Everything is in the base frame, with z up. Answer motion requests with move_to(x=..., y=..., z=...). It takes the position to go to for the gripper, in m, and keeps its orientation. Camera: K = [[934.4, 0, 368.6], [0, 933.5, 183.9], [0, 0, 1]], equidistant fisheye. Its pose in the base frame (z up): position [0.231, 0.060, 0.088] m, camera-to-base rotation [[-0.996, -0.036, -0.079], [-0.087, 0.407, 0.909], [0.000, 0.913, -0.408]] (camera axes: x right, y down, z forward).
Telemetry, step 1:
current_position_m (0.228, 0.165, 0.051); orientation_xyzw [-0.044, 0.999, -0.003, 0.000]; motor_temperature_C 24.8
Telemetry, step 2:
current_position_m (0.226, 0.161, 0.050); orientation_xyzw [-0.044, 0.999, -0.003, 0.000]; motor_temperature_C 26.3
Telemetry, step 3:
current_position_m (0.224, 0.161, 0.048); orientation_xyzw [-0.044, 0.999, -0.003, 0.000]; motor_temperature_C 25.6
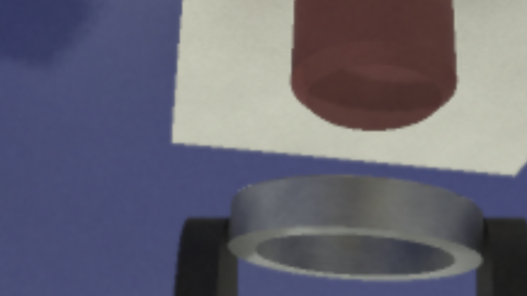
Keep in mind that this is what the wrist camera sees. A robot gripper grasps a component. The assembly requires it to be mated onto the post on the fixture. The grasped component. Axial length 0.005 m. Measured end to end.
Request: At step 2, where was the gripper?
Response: (0.226, 0.161, 0.050)
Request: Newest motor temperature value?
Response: 25.6 C
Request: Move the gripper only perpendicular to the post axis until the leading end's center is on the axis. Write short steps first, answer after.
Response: Now at (0.224, 0.161, 0.048)
Move by (-0.002, 0.000, 0.000)
x: 0.224 - 0.002 = 0.222
y: 0.161 + 0.000 = 0.161
z: 0.048 + 0.000 = 0.048
Answer: move_to(x=0.222, y=0.161, z=0.048)
